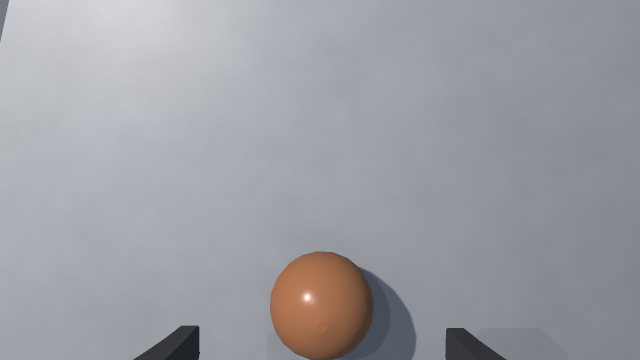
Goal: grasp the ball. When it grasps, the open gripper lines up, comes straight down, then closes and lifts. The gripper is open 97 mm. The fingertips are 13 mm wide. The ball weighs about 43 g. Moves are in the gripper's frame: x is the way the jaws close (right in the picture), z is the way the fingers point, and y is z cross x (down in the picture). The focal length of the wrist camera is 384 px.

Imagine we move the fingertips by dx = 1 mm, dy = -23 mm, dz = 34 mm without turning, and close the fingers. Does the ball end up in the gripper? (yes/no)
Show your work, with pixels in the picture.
Open fingertips: (224, 259) and (427, 261)
Their height above the table: 32 mm
Way in: clear.
The fingers overlap it by 13 mm from their tips.
They meet a corner or a slope.
That's too steep for friction to hold.
Answer: no

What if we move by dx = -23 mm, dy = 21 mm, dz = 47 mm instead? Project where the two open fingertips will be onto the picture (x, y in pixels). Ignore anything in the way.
(184, 335) and (371, 337)

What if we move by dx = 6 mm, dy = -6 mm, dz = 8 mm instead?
(219, 317) and (453, 320)
